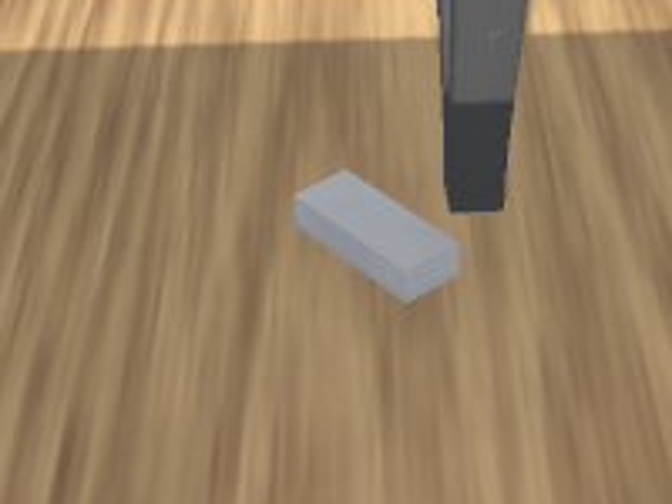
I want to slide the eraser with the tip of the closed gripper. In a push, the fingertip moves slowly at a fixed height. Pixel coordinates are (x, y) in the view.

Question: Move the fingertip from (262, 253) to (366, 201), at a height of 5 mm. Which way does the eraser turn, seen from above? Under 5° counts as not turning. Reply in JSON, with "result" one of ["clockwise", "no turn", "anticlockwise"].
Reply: {"result": "clockwise"}
